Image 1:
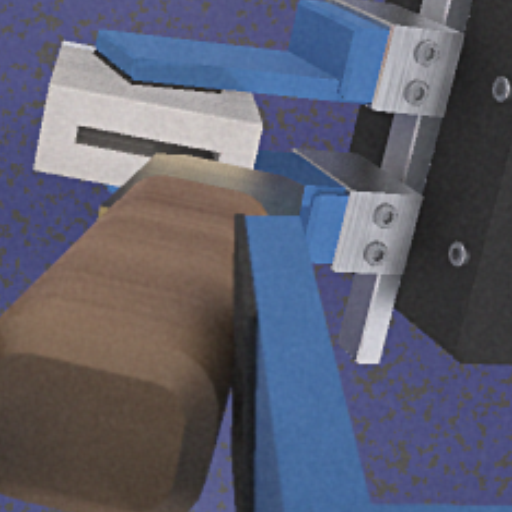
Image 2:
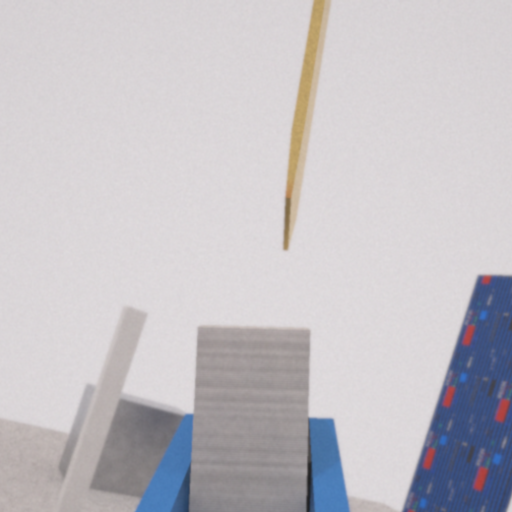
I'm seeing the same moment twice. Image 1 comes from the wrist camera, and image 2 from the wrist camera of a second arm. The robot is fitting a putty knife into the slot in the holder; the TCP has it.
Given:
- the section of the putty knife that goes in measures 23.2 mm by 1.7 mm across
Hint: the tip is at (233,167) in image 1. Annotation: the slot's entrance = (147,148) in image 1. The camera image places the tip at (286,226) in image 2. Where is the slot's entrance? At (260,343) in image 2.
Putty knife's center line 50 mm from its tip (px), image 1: (199,225)
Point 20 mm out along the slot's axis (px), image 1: (147,183)
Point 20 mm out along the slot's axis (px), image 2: (264,228)
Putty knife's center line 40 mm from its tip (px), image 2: (321,14)
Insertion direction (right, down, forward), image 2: [-0.03, 0.99, -0.11]
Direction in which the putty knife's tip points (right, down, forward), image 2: [-0.16, 0.95, -0.28]
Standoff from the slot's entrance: 16.0 mm
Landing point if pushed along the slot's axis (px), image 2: (283,332)
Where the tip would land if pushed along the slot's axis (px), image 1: (227,140)
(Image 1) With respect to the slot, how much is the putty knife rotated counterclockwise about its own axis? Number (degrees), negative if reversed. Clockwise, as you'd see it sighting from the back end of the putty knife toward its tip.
1
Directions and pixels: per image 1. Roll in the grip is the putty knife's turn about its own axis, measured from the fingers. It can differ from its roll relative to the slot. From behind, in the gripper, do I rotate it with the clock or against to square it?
against
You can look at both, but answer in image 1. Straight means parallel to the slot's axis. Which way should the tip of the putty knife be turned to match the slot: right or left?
Left
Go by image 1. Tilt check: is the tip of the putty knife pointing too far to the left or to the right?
right
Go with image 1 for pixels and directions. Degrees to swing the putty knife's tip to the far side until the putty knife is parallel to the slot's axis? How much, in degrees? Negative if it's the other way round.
-10
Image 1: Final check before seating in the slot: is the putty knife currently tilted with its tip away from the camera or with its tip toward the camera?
It is tilted with its tip 10° away from the camera.
